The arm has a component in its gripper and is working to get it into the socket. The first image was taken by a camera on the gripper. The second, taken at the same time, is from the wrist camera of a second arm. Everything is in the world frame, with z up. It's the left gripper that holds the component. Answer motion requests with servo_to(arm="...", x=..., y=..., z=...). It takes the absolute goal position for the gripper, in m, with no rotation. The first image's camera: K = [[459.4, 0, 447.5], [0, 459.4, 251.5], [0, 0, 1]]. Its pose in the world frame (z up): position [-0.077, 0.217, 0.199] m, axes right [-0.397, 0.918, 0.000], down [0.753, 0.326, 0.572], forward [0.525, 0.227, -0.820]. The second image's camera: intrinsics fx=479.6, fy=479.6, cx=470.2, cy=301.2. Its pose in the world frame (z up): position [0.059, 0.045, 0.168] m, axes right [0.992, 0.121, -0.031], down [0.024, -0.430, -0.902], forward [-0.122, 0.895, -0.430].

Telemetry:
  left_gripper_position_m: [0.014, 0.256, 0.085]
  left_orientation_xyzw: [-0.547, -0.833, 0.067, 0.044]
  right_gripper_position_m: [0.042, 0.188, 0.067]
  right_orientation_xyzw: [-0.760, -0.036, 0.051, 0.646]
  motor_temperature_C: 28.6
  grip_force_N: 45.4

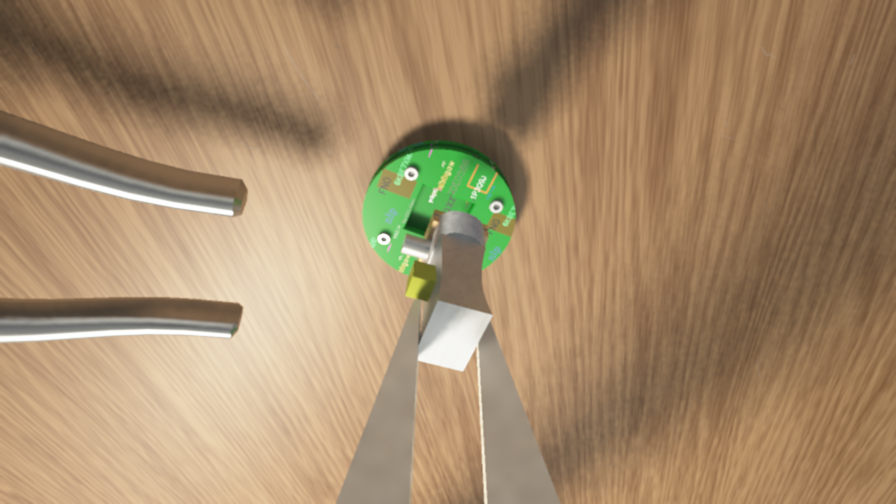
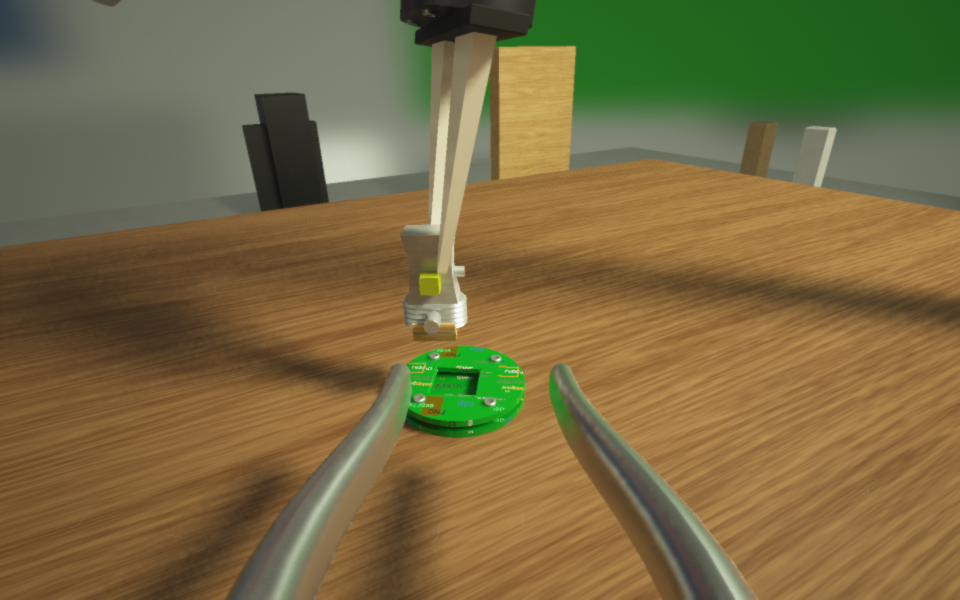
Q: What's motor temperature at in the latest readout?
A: 28.6 C
